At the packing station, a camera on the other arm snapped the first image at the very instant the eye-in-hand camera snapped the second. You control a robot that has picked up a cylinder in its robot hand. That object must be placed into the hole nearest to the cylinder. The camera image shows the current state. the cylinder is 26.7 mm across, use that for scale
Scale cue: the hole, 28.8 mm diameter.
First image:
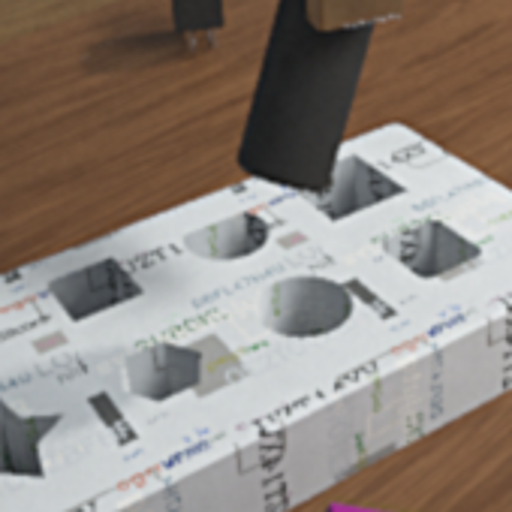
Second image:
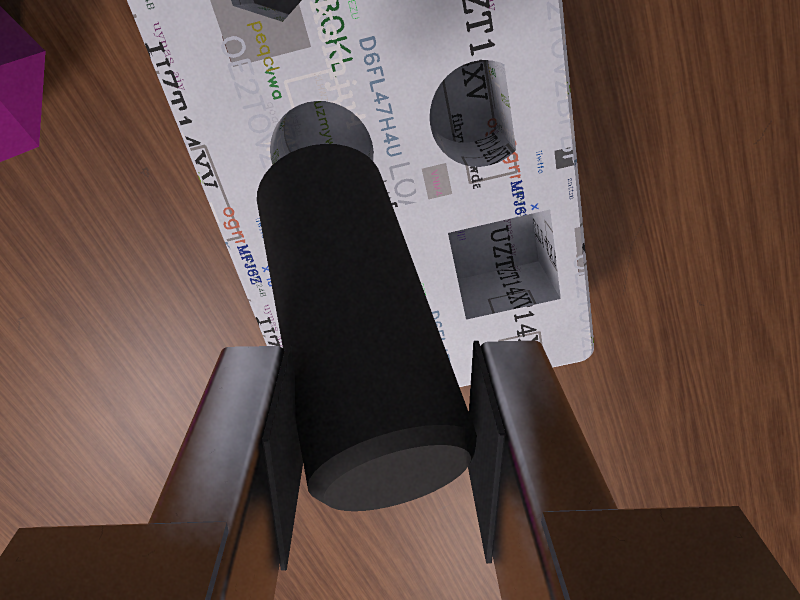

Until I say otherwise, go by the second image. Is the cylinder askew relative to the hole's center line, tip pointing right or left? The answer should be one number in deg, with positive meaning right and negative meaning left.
-13.2

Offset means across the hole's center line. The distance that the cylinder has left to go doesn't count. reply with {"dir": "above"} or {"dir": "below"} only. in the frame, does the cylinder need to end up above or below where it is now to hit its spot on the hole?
{"dir": "below"}

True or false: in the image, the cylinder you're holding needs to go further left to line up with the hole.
True

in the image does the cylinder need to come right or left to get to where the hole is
left

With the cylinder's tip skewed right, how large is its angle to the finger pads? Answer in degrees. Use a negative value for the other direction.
-13.2

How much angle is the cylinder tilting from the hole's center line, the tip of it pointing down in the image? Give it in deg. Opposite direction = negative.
-24.6
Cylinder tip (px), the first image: (280, 178)
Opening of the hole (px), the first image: (304, 305)
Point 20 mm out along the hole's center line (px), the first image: (300, 249)
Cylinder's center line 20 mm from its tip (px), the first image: (300, 108)
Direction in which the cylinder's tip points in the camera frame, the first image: [-0.26, 0.96, 0.13]
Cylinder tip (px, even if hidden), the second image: (319, 189)
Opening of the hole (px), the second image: (322, 154)
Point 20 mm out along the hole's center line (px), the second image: (315, 174)
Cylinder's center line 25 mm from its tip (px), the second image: (343, 278)
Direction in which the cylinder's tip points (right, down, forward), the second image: [-0.26, -0.77, 0.58]
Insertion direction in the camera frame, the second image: [-0.04, -0.47, 0.88]
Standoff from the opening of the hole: 42.6 mm
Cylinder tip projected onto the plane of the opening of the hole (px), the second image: (332, 142)
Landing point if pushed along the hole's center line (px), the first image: (289, 302)

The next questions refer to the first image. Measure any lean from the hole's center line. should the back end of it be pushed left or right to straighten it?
left
